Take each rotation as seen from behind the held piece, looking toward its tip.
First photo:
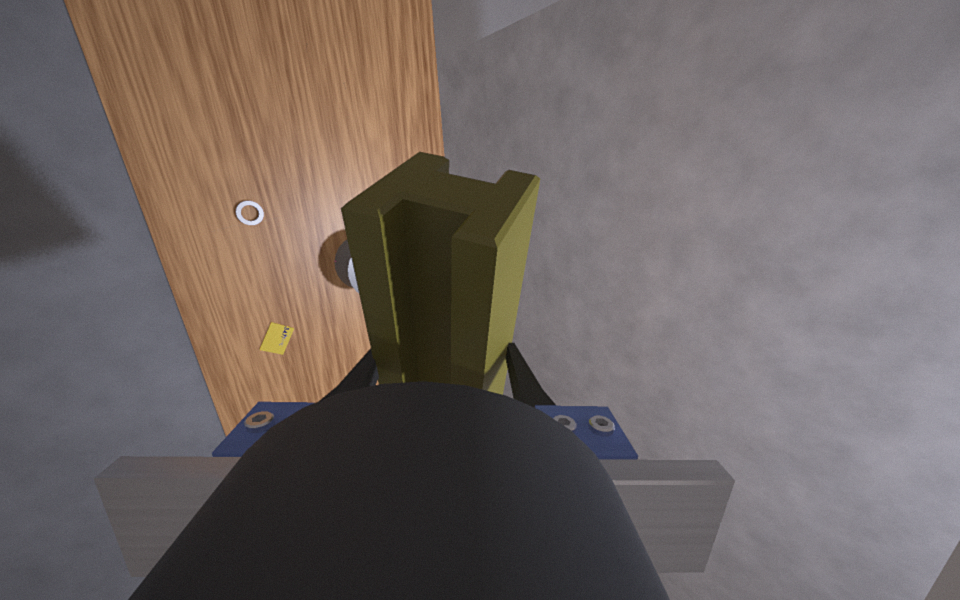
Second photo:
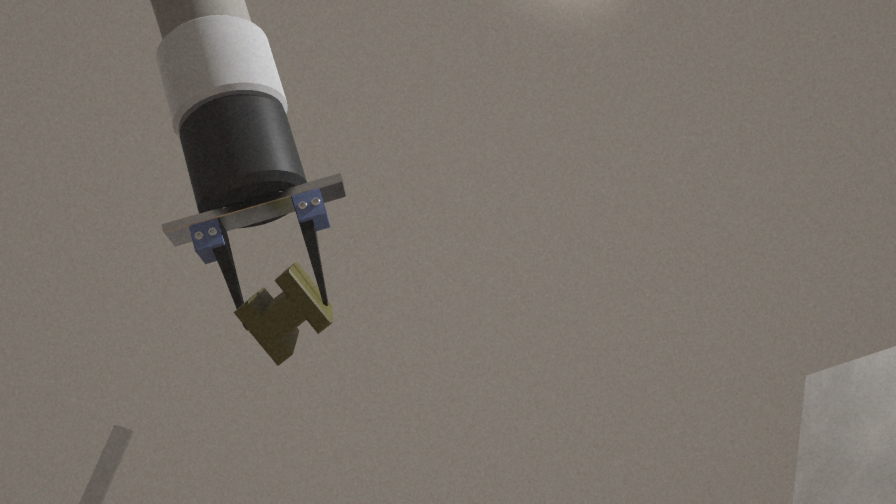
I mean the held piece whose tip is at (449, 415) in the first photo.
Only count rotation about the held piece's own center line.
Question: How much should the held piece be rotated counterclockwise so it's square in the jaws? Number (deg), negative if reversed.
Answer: 21

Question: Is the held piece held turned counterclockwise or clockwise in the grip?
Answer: Clockwise
